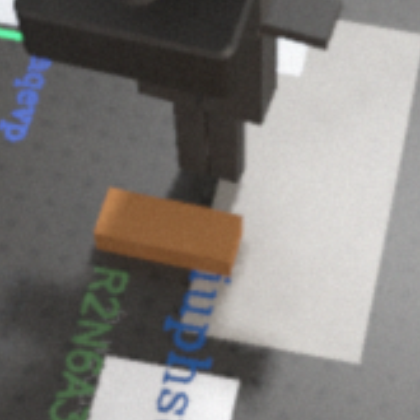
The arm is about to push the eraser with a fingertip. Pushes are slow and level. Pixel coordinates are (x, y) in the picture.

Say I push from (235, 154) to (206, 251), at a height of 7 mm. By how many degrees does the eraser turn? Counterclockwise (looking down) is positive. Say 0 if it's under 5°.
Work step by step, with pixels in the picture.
In the picture, it goes mostly down.
The center of mass is at (169, 232).
The push's line passes right of the center of mass.
Pushing down, right of the center of mass, turns it clockwise.
Answer: -36
